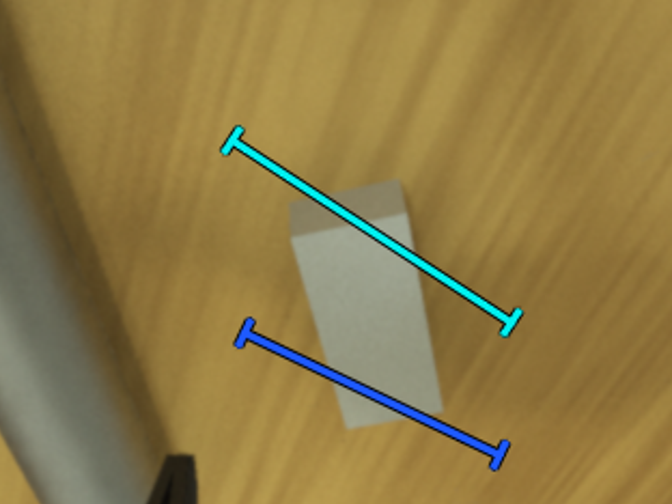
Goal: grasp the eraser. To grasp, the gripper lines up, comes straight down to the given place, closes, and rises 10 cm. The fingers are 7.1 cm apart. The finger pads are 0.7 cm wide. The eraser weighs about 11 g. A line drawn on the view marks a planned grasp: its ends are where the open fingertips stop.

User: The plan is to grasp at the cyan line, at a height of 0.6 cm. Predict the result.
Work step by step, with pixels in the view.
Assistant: Open fingertips: [232, 140] and [511, 322]
Way in: clear.
The fingers overlap it by 0.6 cm from their tips.
They meet a corner or a slope.
That's too steep for friction to hold.
Answer: It slips out as the fingers close.
